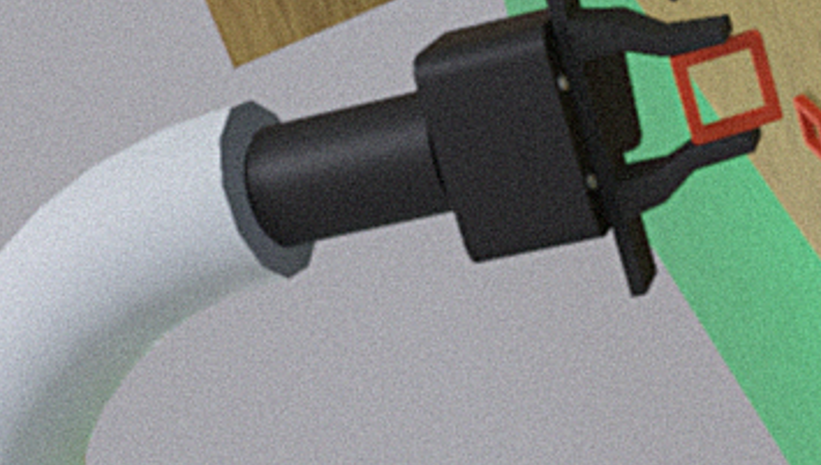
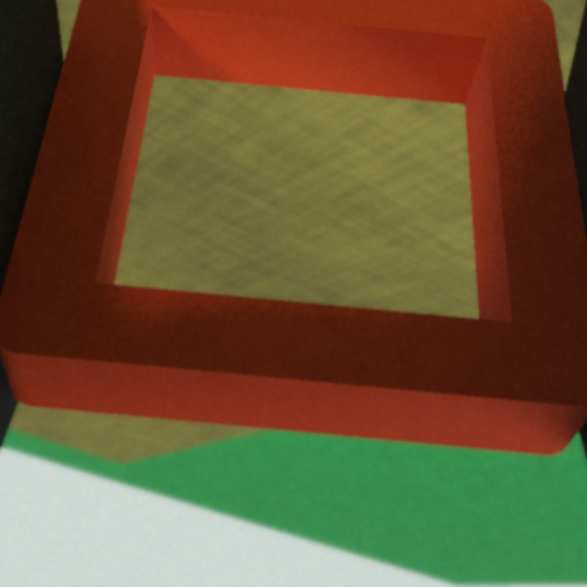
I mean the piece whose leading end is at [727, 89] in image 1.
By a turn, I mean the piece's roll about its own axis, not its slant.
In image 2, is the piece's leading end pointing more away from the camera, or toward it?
away
